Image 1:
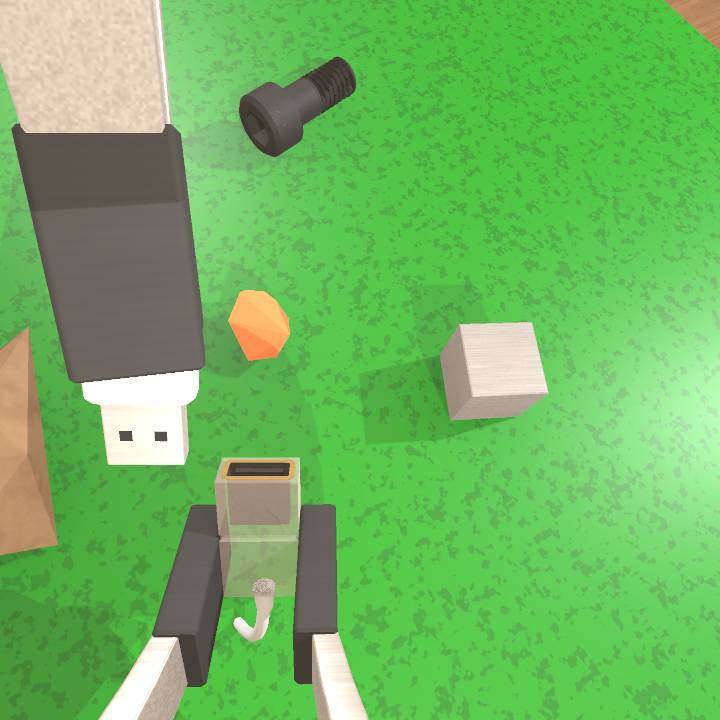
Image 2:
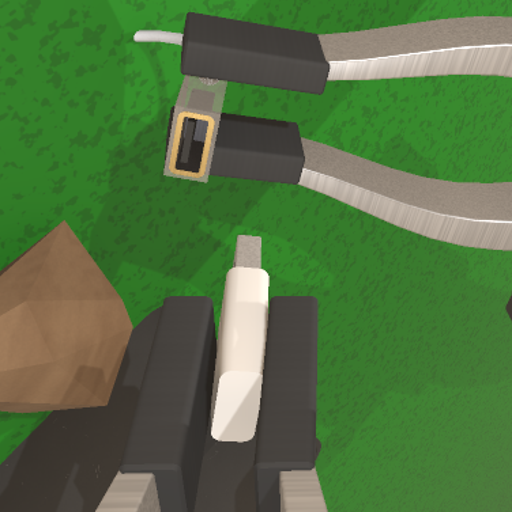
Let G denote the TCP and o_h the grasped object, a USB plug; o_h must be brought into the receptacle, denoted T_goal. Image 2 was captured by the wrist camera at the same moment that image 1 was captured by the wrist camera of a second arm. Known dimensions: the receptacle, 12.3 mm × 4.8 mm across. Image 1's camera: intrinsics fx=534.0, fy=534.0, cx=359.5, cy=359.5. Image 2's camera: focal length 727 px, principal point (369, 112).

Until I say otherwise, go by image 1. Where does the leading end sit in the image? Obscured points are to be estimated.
(149, 457)
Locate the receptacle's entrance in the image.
(258, 469)
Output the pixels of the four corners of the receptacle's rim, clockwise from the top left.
(230, 462), (290, 462), (288, 476), (226, 476)
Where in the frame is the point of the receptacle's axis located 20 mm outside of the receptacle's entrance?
(255, 379)
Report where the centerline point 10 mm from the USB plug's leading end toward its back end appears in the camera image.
(144, 405)
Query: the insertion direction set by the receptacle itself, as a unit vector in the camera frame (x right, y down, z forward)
[-0.04, 0.92, 0.39]
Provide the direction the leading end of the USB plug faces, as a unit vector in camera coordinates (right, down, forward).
[-0.09, 0.91, 0.41]
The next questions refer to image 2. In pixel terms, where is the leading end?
(245, 260)
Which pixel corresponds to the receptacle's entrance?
(191, 145)
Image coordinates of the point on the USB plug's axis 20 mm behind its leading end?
(241, 333)
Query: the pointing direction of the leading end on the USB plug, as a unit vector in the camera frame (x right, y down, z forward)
[-0.12, -0.44, 0.89]
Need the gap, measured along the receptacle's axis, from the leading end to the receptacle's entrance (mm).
12.3
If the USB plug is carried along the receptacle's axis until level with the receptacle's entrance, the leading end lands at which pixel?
(249, 221)
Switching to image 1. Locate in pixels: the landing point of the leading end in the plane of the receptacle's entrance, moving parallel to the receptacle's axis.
(157, 517)
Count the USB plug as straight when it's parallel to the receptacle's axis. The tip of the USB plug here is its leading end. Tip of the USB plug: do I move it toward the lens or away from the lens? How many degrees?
Toward the lens, 2.0°
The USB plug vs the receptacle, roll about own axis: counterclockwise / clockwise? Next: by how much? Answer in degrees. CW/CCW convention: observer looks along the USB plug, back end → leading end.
3.5 degrees counterclockwise
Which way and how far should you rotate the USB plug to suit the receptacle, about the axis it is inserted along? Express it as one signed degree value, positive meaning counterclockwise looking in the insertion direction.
-3.5°
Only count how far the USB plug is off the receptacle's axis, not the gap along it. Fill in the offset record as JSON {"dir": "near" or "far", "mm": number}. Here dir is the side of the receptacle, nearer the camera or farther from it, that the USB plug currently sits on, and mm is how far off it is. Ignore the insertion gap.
{"dir": "near", "mm": 10.2}
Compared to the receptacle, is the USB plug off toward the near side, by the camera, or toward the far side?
Toward the near side, 10.2 mm.
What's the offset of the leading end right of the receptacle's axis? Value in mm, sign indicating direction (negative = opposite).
-18.9
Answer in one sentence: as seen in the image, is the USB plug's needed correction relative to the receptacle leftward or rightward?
Its needed correction is rightward.
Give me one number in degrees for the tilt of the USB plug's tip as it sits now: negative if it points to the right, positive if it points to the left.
+2.2°
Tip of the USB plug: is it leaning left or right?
Left.
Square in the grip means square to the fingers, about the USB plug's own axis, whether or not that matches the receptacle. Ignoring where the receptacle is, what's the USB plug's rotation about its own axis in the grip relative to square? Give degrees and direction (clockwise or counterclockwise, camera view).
9.3° clockwise
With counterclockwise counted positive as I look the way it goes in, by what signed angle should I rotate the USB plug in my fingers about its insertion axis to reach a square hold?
9.3°
